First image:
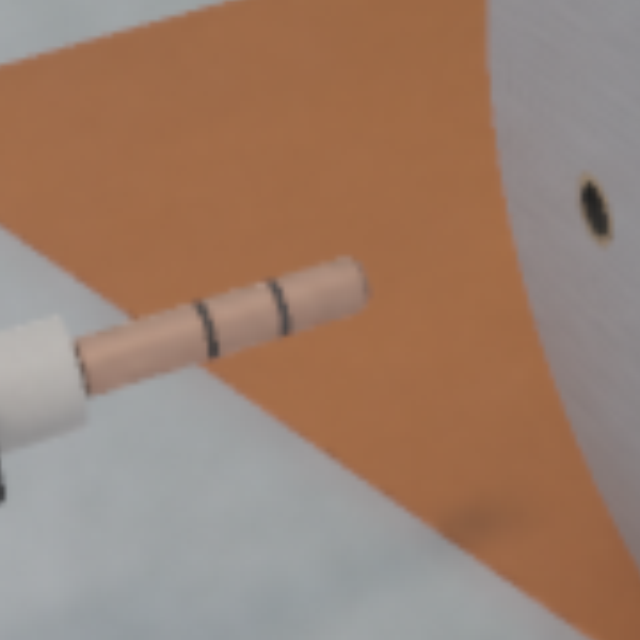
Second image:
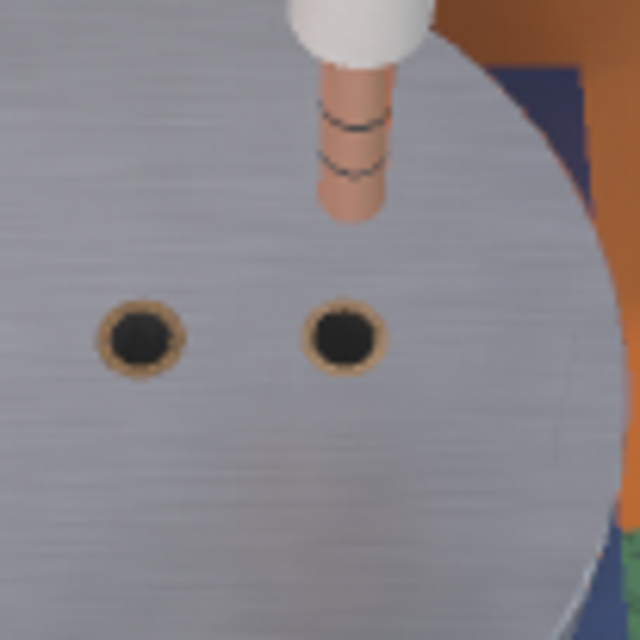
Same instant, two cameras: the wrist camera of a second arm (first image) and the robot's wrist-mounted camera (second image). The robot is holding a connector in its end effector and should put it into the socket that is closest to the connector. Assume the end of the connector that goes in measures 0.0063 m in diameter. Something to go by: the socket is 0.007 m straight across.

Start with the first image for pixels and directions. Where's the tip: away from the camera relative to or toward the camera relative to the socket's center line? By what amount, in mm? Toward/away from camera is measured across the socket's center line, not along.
0 mm
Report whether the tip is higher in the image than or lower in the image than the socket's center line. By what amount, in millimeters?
0 mm
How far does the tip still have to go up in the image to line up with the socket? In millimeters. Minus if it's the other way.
0
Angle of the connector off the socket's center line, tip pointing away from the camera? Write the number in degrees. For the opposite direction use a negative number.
0
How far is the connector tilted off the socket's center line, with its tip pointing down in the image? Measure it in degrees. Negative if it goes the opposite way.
0
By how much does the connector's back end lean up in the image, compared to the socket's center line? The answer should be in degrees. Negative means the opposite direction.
0
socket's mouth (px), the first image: [595, 209]
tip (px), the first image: [362, 281]
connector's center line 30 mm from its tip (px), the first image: [70, 371]
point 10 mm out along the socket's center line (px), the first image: [516, 234]
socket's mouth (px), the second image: [344, 337]
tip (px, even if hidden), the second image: [351, 199]
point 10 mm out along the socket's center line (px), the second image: [346, 292]
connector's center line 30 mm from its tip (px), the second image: [360, 8]
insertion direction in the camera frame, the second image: [-0.01, 0.47, 0.88]
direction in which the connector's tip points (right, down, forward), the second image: [-0.01, 0.47, 0.88]
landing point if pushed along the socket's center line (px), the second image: [344, 337]
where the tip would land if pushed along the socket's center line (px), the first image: [595, 209]
